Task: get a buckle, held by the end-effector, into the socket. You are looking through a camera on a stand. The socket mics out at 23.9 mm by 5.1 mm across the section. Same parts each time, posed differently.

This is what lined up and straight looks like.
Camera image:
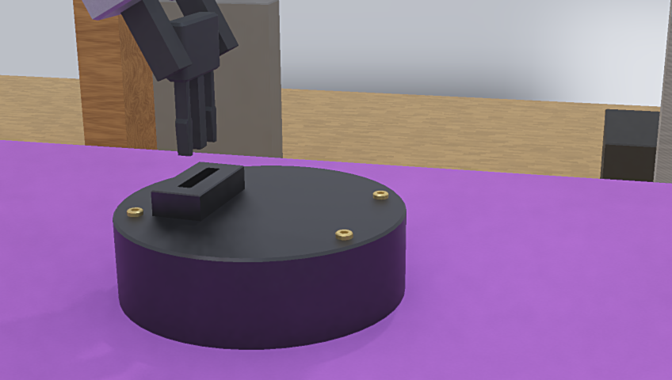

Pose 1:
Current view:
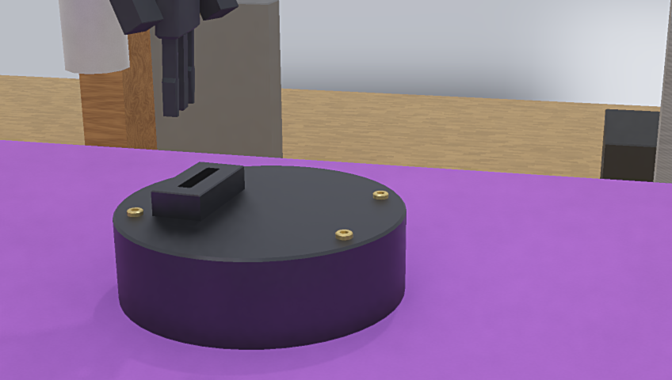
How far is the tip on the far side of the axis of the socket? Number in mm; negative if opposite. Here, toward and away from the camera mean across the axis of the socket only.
-6.9
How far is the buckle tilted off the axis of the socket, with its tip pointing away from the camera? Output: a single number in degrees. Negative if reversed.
1
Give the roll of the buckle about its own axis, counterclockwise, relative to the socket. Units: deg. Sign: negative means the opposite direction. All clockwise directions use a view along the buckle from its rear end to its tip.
10
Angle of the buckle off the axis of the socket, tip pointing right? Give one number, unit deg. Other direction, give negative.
-2
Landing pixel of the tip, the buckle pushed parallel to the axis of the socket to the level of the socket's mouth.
[183, 184]
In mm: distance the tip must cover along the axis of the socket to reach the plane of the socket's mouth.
25.9 mm

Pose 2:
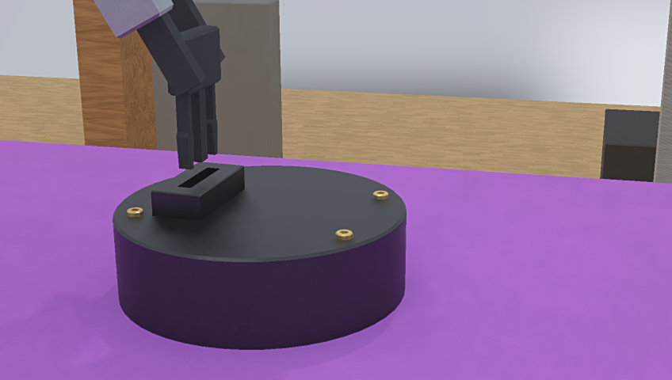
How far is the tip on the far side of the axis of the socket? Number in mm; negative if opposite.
-0.1
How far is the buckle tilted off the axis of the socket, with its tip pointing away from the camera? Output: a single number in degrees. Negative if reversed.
0
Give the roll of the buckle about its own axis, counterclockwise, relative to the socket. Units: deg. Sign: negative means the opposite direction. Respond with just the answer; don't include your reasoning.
0
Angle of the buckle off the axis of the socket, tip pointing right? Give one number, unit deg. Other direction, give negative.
0
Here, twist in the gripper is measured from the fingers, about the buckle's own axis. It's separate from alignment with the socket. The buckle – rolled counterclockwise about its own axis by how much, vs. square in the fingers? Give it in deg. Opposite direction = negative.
-15
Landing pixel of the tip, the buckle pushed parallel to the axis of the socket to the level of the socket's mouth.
[199, 177]
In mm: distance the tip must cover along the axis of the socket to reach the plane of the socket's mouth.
6.0 mm

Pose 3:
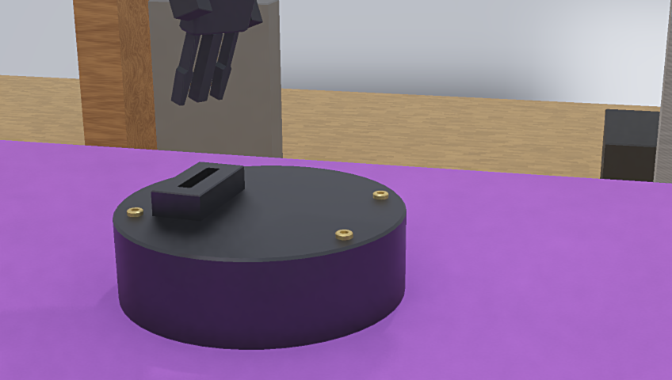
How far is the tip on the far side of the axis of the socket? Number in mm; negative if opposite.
6.1
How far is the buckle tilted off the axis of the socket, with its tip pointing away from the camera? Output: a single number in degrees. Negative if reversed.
9
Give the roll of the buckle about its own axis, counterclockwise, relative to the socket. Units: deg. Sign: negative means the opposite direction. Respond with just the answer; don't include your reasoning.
-18
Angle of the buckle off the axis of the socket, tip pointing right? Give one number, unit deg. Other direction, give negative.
-15
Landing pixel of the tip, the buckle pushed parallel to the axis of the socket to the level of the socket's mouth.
[200, 172]
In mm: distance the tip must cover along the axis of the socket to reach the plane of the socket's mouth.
25.9 mm

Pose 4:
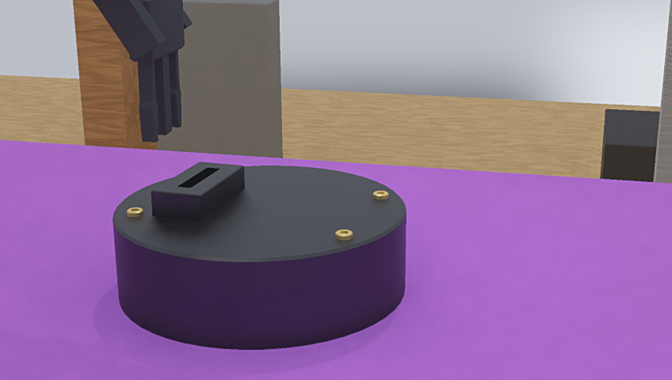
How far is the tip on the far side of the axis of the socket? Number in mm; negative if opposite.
-19.7
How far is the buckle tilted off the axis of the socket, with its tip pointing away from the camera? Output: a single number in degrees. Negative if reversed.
0
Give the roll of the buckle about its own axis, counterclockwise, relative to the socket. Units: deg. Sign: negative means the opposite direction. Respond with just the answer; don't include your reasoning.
4
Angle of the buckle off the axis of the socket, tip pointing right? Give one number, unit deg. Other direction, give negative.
0
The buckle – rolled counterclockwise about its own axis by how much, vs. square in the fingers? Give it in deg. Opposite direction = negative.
-10
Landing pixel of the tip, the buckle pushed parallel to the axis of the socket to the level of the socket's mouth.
[166, 196]
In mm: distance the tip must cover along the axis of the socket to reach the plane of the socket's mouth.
21.1 mm

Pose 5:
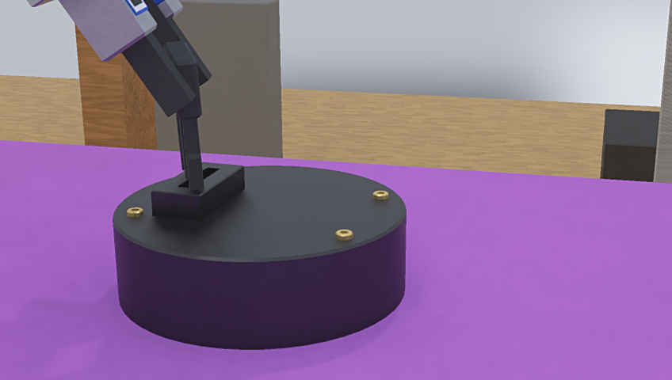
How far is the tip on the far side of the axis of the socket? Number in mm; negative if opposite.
-4.2
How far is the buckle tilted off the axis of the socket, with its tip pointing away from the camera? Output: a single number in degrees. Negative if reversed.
5
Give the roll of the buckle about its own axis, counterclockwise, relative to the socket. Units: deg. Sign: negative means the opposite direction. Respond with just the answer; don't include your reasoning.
34
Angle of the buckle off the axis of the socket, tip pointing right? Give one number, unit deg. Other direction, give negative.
3
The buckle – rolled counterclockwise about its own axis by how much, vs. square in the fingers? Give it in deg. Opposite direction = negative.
16
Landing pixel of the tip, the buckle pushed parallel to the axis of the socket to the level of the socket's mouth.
[192, 181]
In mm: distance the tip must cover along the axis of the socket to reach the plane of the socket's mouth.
1.1 mm

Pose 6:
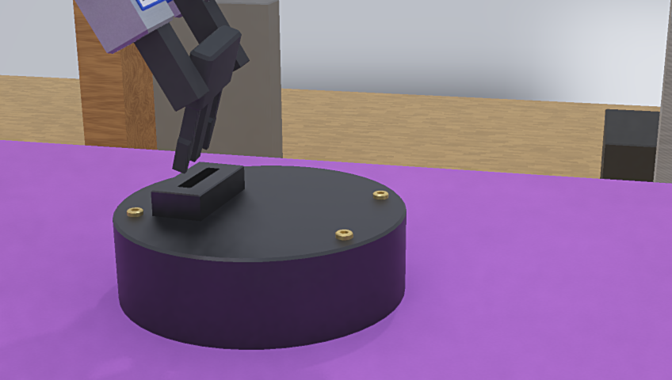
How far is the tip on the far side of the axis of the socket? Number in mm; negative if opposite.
-4.4
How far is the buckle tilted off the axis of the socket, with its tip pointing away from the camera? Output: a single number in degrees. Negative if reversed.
17
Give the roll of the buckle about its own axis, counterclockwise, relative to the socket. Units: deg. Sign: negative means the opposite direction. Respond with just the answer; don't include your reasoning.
4
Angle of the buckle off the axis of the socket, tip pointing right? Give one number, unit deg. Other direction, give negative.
-13
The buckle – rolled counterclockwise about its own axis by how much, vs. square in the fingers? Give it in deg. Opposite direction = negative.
0
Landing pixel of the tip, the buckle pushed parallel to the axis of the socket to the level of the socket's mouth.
[192, 181]
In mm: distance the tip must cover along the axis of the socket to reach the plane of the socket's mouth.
8.3 mm

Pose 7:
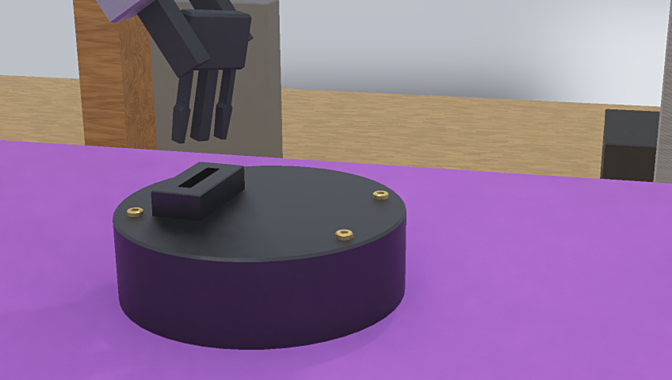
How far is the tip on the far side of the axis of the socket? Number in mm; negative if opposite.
4.8
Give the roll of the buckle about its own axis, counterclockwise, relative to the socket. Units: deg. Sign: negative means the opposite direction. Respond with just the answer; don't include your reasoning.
-25
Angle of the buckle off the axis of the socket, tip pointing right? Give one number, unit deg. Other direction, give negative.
-10
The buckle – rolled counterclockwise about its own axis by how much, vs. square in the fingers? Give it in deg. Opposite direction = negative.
-25
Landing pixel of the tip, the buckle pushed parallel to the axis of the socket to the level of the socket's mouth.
[201, 173]
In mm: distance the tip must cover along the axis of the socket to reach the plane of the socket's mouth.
12.2 mm
